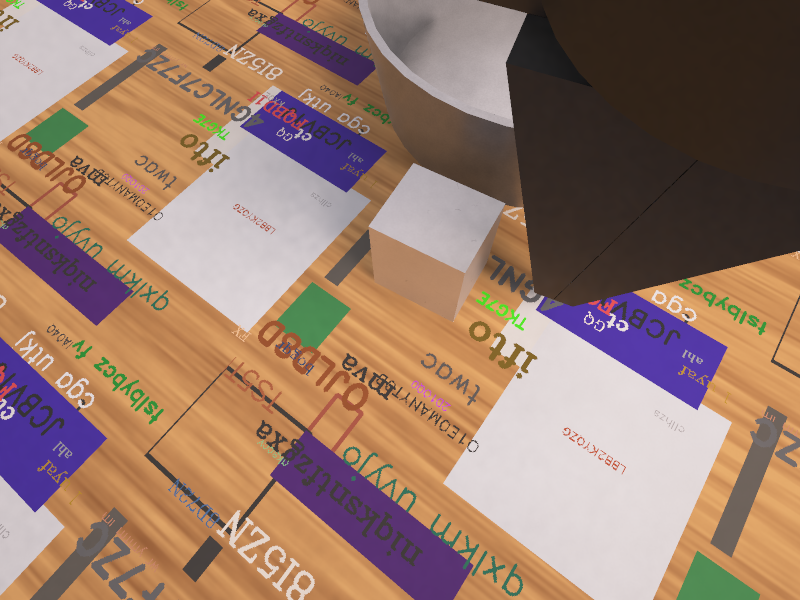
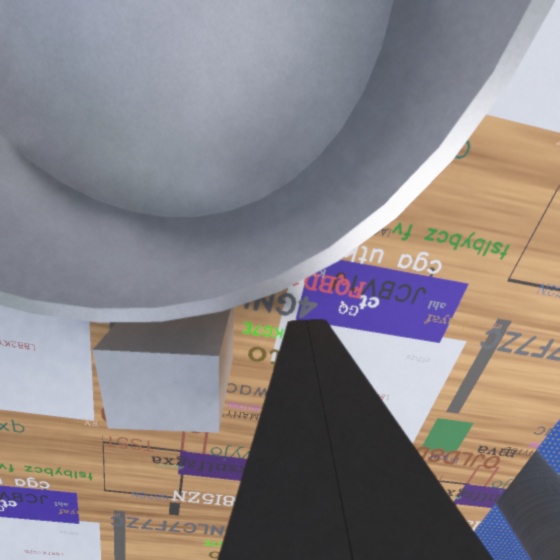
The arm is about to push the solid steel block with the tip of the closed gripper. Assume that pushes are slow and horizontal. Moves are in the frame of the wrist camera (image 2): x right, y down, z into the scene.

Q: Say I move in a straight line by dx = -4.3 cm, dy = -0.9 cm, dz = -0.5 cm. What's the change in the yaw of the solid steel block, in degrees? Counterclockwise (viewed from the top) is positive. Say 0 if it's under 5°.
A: 25

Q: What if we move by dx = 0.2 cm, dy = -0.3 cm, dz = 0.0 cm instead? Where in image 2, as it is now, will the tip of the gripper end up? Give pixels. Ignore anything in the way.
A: (310, 318)
